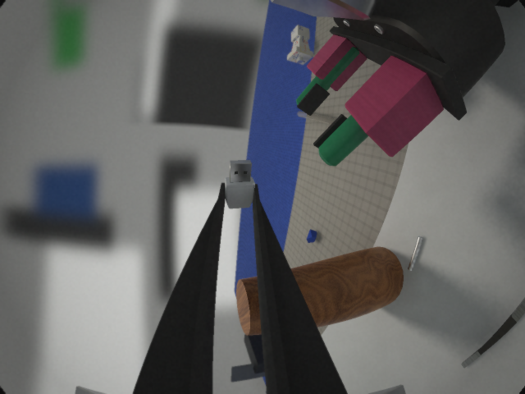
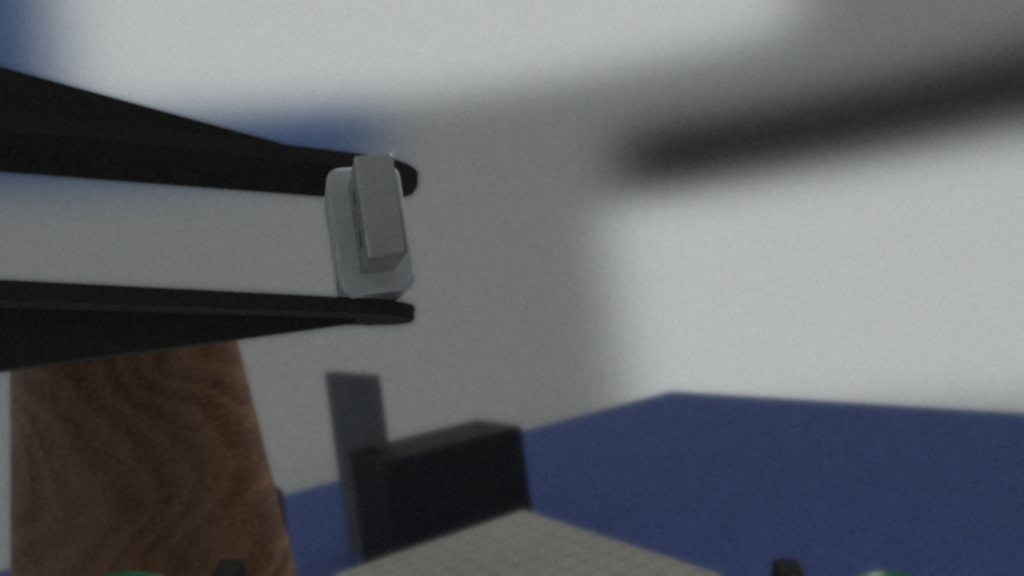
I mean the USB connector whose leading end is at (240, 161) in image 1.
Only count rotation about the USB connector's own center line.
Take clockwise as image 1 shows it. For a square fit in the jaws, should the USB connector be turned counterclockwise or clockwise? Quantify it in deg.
Clockwise, 10 deg
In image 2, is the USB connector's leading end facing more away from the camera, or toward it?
Toward
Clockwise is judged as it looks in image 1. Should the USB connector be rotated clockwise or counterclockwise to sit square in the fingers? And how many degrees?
Clockwise, 10 deg
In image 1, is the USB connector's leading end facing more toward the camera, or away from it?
Toward
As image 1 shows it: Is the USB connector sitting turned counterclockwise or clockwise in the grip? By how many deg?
Counterclockwise, 10 deg
